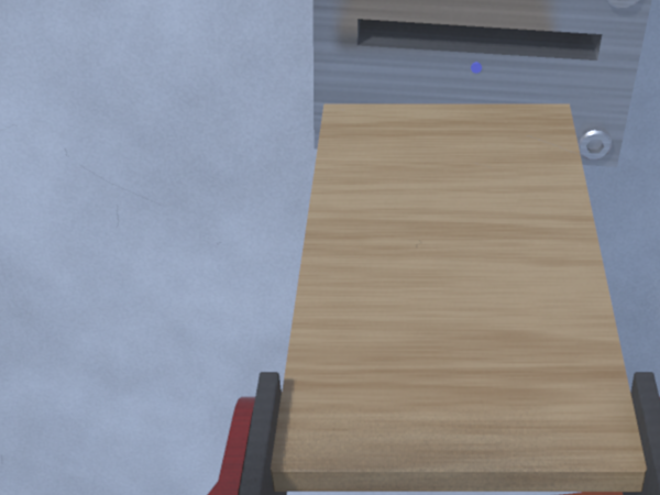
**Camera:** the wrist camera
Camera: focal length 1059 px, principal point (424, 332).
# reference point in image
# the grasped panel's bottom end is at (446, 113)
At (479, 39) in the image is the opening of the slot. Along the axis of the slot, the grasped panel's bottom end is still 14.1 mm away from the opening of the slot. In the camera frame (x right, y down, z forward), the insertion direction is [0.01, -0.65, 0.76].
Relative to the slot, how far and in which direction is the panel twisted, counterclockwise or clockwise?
It's twisted 3.5° counterclockwise.
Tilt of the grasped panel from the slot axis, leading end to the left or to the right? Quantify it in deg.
0.6 deg left
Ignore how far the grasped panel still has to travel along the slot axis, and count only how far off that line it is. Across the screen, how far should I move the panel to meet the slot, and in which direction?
6.3 mm to the right
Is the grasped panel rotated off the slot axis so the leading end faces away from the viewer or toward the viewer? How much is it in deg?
0.4 deg toward
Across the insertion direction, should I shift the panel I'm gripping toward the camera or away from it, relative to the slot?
I should shift it toward the camera.
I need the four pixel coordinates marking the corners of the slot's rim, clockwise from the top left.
(357, 18), (602, 34), (597, 60), (357, 45)
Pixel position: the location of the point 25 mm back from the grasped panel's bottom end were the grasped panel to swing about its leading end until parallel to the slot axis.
(447, 190)
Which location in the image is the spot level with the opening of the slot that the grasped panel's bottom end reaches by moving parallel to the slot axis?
(446, 76)
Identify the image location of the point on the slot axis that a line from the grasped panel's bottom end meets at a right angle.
(481, 75)
